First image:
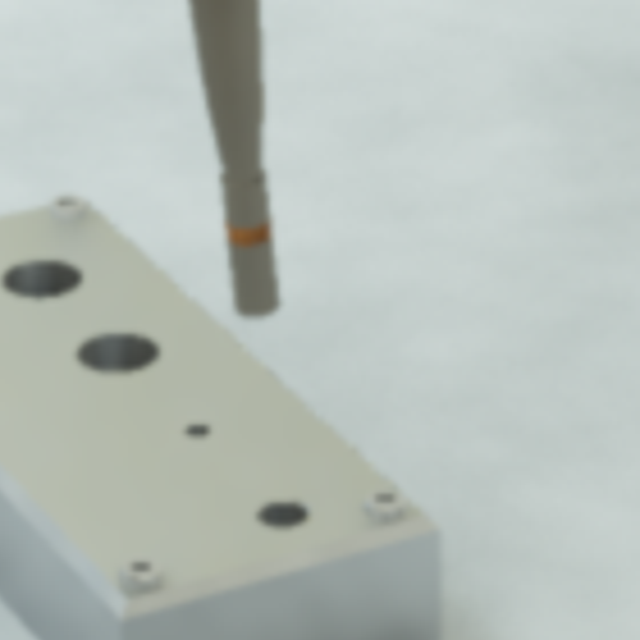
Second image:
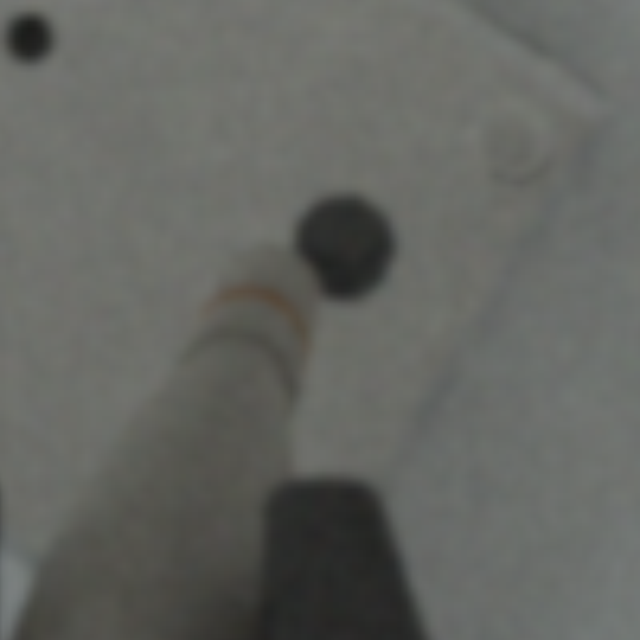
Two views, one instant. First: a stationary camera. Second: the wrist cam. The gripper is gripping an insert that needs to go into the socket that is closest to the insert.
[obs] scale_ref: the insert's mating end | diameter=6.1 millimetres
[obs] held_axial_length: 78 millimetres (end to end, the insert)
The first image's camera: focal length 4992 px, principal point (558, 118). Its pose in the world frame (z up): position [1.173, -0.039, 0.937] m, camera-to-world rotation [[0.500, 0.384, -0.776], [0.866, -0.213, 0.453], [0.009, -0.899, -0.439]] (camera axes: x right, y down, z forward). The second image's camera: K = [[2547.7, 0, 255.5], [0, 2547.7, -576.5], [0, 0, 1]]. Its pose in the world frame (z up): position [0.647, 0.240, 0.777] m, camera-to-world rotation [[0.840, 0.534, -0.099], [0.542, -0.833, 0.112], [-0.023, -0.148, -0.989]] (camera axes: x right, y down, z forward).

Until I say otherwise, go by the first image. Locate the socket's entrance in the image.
(283, 513)

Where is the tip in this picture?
(257, 307)

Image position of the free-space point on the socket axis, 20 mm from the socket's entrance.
(280, 380)

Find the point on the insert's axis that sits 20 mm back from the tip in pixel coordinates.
(242, 170)

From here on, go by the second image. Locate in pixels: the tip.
(267, 298)

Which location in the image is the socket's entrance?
(344, 249)

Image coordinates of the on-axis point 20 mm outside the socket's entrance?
(347, 307)

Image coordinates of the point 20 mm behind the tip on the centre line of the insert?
(232, 396)

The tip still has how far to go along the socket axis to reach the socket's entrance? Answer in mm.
28.7 mm

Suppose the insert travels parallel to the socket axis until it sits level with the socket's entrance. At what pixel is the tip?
(275, 216)

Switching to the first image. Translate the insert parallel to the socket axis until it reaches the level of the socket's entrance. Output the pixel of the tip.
(261, 498)

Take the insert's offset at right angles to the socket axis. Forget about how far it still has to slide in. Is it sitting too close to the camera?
No

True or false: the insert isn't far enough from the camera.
False

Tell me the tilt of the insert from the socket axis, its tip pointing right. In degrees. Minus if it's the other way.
+4

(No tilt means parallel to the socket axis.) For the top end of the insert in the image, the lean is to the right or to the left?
left

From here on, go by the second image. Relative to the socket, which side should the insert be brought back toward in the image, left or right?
Right

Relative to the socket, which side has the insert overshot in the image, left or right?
Left
